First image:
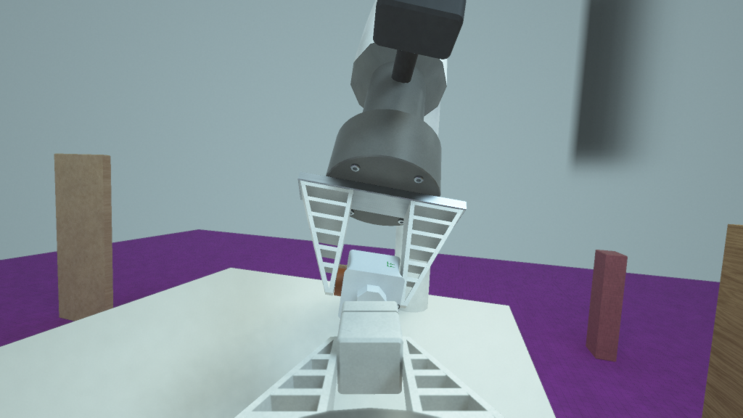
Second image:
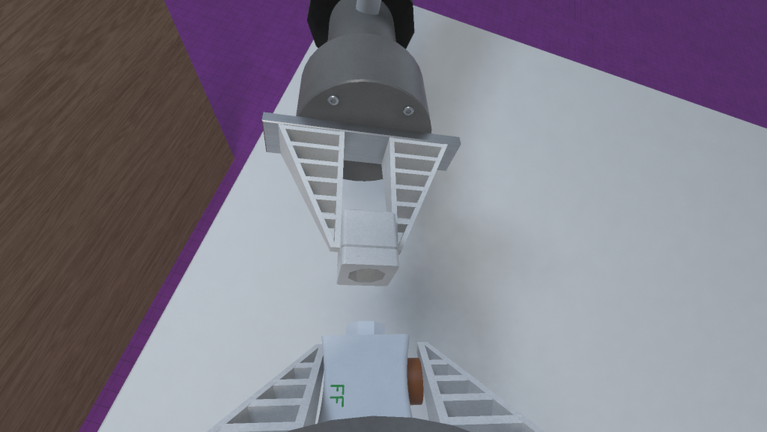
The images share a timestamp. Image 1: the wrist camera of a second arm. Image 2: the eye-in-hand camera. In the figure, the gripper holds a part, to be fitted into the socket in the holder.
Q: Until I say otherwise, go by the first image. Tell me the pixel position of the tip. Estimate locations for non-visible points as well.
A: [370, 304]
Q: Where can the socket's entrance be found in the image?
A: [369, 325]
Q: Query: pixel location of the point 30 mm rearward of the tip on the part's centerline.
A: [371, 276]
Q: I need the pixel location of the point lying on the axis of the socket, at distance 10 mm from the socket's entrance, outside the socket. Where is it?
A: [369, 311]
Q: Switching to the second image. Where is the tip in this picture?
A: [365, 325]
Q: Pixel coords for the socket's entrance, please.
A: [366, 275]
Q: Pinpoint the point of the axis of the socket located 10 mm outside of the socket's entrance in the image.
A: [367, 301]
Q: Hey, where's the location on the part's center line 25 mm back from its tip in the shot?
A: [365, 405]
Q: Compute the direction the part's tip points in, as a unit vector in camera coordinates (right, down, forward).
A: [-0.03, -0.85, 0.52]
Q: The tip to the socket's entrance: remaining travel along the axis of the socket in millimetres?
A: 18.4 mm
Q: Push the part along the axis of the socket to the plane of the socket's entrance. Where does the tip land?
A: [365, 277]
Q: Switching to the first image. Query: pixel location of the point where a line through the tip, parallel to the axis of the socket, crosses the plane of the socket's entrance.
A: [370, 328]
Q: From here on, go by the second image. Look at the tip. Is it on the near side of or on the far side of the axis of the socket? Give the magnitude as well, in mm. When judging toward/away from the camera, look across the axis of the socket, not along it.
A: far side, 1.4 mm
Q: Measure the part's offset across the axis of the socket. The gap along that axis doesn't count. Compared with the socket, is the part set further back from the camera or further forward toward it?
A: Further back
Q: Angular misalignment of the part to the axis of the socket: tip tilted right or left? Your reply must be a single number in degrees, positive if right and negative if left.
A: +1.2
